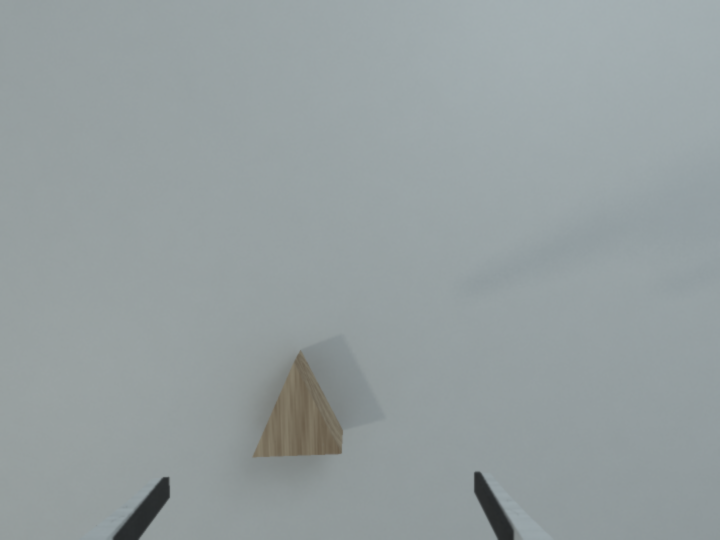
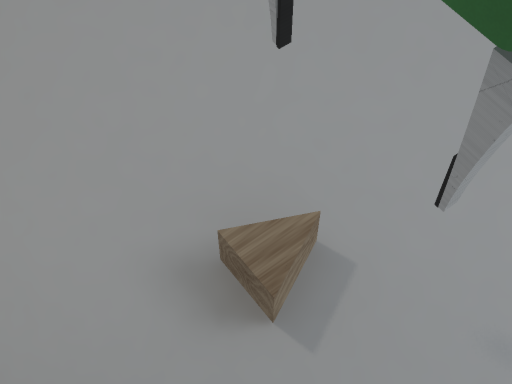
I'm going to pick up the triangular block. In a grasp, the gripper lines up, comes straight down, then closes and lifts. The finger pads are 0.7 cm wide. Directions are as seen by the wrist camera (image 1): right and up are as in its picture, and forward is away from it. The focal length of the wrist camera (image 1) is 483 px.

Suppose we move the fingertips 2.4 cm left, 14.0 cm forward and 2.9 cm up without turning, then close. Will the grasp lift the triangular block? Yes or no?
No

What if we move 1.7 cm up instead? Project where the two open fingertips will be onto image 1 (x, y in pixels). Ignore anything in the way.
(170, 429) and (473, 425)

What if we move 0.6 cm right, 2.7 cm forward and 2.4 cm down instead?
(216, 520) and (472, 515)

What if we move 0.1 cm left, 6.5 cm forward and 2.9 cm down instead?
(227, 486) and (437, 482)

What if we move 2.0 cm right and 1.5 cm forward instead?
(249, 466) and (523, 462)

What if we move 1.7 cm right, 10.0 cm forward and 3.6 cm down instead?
(280, 469) and (460, 466)

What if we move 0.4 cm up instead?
(170, 473) and (473, 468)

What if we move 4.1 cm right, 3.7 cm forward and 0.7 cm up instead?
(318, 425) and (559, 421)
